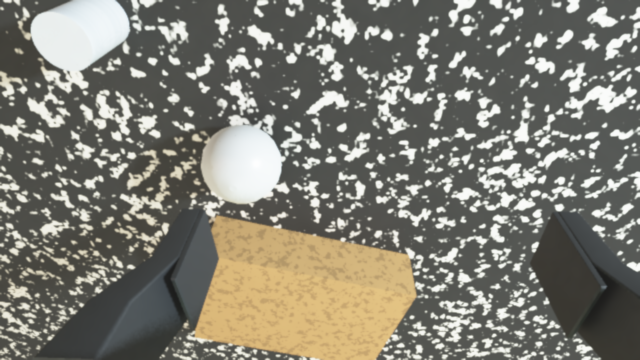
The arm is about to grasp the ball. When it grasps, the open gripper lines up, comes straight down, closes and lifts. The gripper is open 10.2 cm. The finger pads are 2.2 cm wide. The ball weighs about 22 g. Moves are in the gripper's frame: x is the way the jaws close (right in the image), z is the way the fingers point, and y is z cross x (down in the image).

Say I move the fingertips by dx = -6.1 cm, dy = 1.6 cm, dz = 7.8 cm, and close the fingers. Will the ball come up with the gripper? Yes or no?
Yes

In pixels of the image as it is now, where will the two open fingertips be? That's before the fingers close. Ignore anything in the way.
(142, 148) and (340, 148)
